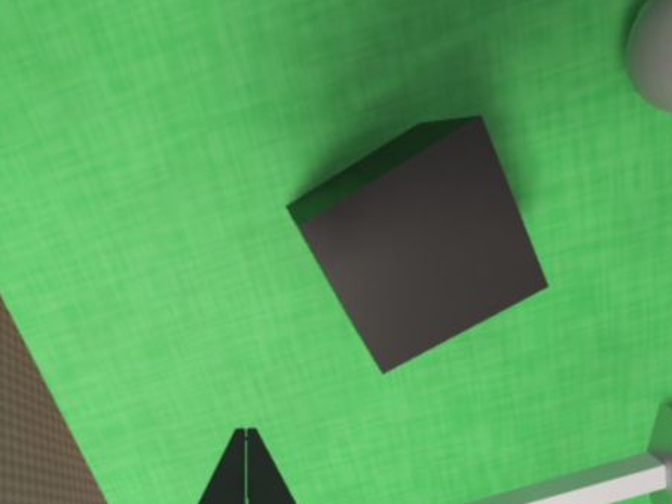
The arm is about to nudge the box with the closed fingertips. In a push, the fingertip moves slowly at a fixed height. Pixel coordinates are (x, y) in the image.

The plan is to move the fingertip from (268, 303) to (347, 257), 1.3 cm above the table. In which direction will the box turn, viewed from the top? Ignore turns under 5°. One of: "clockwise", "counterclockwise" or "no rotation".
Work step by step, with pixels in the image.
In the image, it goes mostly right.
The center of mass is at (401, 242). Projected to the push's height, it's at (388, 233).
The push's line passes through the center of mass.
Pushing right, through the center of mass, slides it with almost no turn.
Answer: no rotation
